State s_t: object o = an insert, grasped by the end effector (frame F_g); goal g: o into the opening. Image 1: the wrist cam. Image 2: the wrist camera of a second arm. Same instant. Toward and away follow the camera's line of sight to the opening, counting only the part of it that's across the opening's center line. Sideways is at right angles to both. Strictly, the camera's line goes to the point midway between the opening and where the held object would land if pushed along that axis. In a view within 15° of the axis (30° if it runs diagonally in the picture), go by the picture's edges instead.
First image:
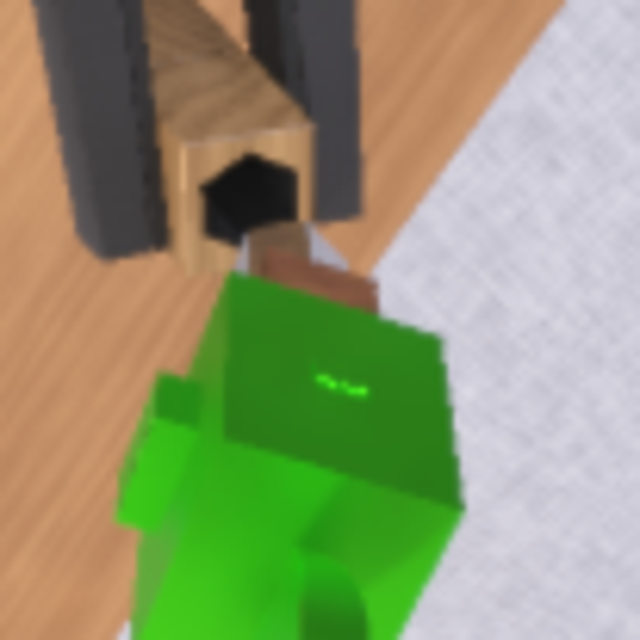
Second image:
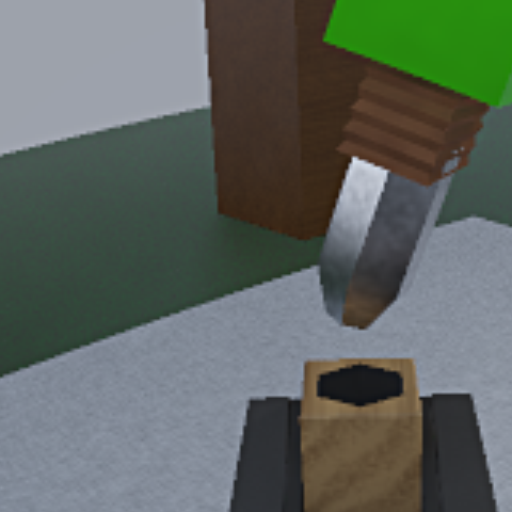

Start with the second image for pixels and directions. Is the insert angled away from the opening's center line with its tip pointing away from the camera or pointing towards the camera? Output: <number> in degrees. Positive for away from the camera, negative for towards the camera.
1
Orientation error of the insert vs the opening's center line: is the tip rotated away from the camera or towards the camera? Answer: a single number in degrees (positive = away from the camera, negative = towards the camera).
1
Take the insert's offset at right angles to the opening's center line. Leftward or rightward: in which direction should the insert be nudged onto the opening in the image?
Rightward
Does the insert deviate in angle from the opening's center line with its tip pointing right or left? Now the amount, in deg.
19 degrees left
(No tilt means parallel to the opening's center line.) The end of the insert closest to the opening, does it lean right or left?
It leans left.
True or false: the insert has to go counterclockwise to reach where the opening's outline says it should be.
True.
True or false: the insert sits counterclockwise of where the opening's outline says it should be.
False.
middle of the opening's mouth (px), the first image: (249, 202)
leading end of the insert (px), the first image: (287, 245)
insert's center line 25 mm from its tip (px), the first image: (288, 370)
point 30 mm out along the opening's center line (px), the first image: (355, 338)
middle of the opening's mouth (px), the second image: (360, 384)
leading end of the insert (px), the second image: (349, 318)
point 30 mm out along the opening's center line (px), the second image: (354, 144)
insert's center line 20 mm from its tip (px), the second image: (404, 165)
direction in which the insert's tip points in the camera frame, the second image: [-0.31, 0.81, 0.51]
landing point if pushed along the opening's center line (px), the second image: (351, 380)
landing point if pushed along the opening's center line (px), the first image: (260, 210)
